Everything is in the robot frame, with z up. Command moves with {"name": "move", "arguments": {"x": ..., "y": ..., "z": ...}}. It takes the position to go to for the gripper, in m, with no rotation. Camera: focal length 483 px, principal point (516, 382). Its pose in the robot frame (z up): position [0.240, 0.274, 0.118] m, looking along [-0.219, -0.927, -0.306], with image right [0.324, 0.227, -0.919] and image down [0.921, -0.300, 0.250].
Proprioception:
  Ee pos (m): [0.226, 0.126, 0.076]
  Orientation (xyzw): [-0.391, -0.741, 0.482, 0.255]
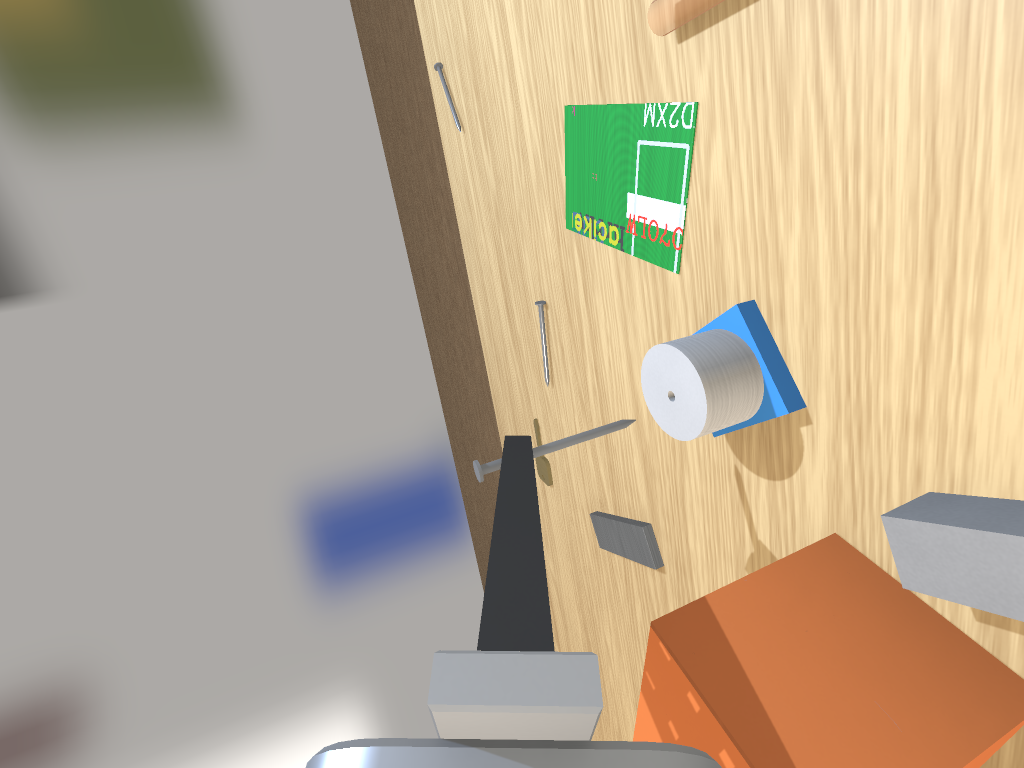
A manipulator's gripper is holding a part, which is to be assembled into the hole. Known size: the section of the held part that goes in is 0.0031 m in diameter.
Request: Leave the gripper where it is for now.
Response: {"name": "move", "arguments": {"x": 0.226, "y": 0.126, "z": 0.076}}
